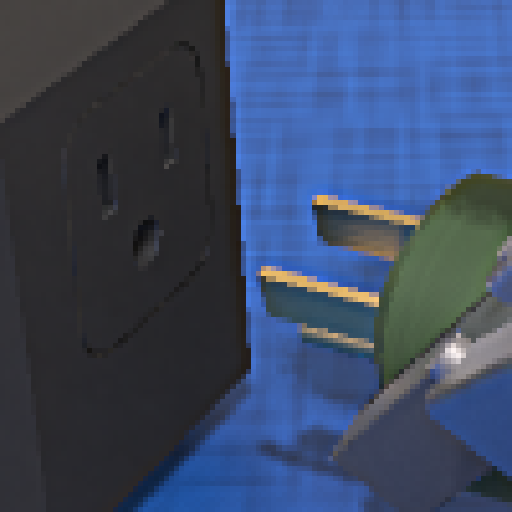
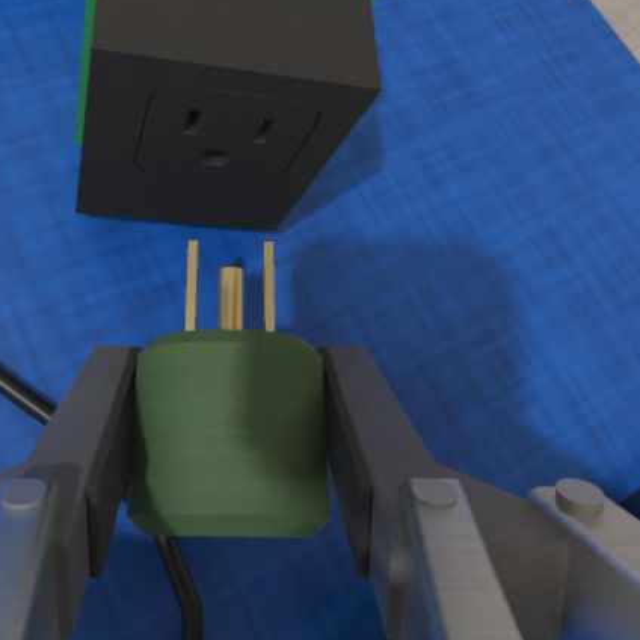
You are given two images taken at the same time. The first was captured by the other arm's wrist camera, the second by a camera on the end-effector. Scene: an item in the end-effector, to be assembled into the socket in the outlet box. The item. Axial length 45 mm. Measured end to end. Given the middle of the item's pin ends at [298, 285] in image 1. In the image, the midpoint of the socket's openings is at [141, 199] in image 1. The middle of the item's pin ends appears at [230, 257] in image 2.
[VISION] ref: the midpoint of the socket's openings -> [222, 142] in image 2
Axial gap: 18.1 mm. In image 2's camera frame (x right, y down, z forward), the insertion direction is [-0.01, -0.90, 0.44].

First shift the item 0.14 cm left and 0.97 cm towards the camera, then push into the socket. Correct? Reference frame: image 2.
Not yet. Twist the item 14° clockwise, as seen from its tail end. Then make that move, and push it straight in.
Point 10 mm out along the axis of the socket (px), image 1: [216, 217]
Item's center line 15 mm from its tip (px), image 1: [413, 315]
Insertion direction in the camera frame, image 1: [-0.89, -0.20, 0.40]
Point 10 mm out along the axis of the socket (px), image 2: [222, 192]
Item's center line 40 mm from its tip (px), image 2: [228, 500]
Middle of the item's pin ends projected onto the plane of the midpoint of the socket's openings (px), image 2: [230, 168]
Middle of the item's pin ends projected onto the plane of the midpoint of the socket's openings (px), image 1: [164, 253]
